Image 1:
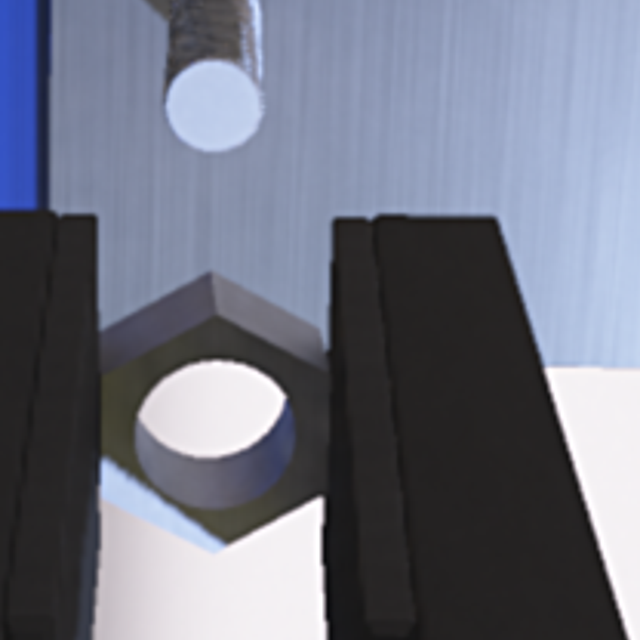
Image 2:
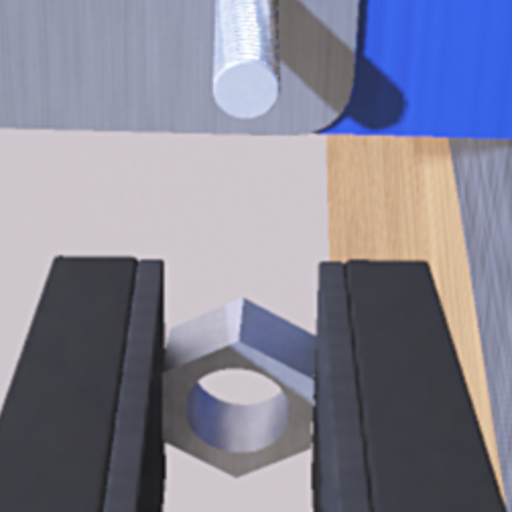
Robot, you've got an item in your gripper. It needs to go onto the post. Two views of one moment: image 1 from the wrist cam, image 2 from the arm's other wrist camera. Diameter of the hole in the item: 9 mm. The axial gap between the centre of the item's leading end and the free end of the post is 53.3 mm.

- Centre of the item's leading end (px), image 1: (209, 386)
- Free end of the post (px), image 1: (212, 106)
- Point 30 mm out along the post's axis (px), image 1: (210, 241)
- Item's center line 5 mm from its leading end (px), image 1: (213, 422)
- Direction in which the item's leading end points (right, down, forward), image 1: [-0.07, -0.32, 0.95]
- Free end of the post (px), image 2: (246, 90)
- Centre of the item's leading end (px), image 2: (242, 364)
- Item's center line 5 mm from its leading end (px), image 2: (238, 398)
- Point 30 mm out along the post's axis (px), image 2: (245, 227)
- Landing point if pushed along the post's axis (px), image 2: (245, 88)
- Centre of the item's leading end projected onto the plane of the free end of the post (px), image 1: (213, 108)

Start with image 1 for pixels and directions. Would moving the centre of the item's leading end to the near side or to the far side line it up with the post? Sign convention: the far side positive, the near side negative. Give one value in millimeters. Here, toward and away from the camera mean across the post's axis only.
-0.2

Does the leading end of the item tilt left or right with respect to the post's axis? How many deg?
Left, 3 degrees

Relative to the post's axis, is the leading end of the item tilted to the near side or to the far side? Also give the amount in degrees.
0 degrees
